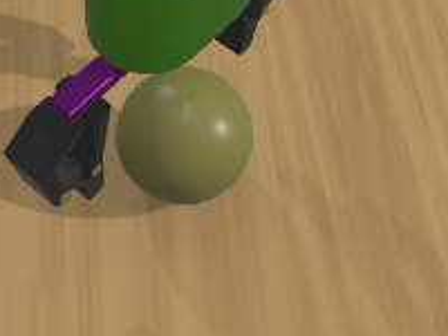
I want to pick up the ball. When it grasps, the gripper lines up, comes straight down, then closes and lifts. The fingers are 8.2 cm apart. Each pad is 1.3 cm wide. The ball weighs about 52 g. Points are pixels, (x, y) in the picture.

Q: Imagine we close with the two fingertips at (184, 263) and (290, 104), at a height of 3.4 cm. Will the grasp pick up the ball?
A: No.
